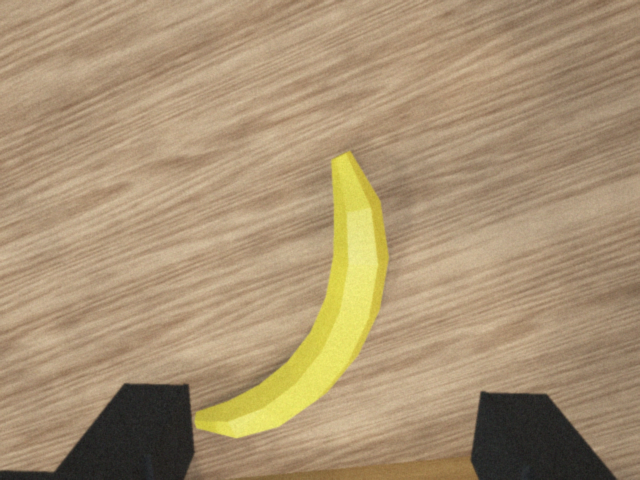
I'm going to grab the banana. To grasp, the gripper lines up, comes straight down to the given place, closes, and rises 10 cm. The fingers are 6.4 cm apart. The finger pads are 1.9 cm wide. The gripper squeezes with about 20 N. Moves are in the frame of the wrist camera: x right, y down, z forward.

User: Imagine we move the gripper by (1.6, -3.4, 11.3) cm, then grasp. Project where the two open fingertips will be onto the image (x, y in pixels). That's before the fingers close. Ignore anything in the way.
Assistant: (294, 253) and (419, 256)

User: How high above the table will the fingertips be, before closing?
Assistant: 0.5 cm

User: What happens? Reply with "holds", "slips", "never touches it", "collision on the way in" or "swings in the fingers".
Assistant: holds
